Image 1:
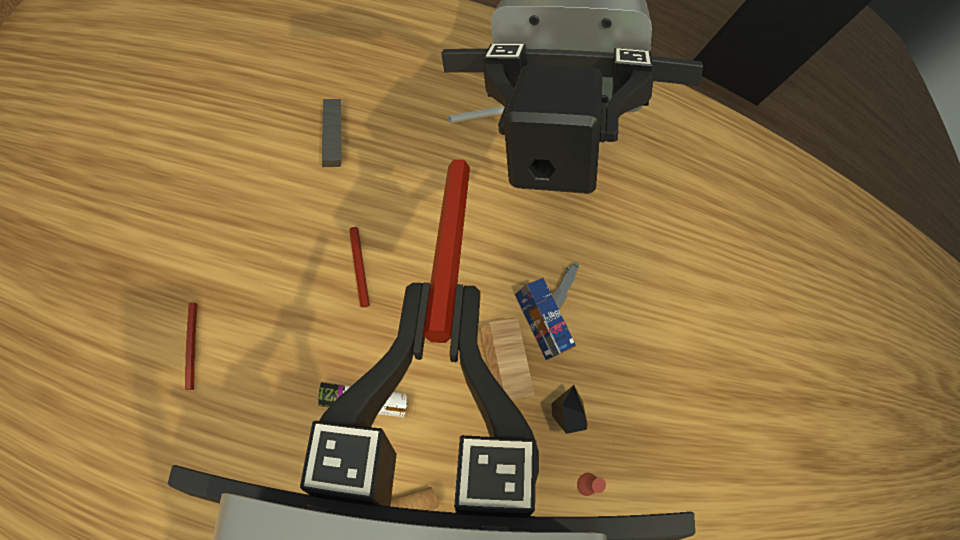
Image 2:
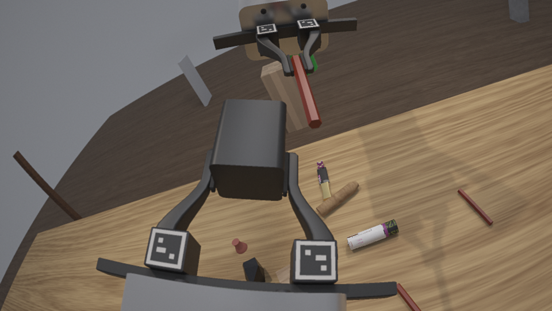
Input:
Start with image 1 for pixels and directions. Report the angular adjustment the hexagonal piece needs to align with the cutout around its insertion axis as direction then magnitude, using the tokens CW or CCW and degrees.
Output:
CCW 7
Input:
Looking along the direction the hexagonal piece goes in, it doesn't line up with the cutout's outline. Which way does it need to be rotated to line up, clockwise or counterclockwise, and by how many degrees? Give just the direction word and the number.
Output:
counterclockwise 7
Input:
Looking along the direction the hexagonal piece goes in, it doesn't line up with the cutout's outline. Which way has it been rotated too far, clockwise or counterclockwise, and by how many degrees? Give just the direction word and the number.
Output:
clockwise 7
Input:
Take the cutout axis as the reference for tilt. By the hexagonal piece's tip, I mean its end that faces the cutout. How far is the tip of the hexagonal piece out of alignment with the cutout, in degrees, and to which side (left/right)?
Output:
10 degrees, left
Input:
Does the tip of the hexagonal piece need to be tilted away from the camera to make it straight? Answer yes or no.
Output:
yes
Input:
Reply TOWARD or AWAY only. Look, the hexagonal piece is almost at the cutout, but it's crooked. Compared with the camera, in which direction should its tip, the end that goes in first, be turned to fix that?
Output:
AWAY
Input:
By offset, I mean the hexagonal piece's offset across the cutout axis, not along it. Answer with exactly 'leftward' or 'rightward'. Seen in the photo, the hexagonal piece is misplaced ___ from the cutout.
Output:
leftward
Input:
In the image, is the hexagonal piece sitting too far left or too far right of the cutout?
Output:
Left
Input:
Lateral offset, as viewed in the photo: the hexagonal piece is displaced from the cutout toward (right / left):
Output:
Left
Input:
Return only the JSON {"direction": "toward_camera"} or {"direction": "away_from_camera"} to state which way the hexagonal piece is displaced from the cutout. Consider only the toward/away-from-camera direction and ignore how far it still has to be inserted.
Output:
{"direction": "away_from_camera"}
